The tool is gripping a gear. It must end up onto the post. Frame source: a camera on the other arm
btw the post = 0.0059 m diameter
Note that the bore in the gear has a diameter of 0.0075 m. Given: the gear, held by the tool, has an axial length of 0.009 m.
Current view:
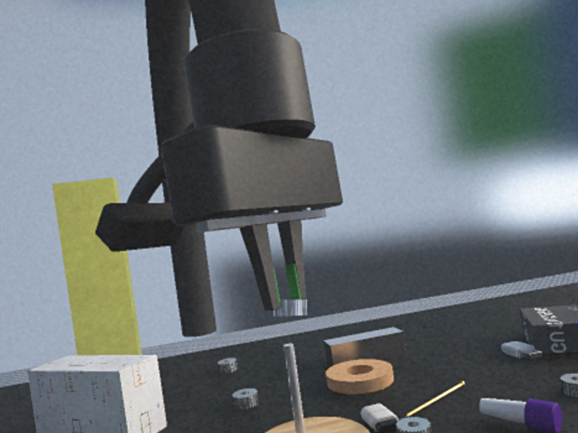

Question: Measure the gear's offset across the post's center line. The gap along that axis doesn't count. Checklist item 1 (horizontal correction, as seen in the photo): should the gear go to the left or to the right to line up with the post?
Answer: Left

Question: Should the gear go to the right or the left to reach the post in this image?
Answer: The left

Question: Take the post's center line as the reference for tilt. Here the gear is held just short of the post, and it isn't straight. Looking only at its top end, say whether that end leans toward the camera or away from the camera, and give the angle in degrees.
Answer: Away from the camera, 9°

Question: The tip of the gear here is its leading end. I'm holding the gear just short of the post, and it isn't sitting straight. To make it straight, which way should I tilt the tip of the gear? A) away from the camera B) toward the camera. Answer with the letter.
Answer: A

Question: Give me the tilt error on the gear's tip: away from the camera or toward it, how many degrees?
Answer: Toward the camera, 9°

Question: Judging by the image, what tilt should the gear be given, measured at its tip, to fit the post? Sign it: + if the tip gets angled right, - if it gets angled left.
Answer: 7°
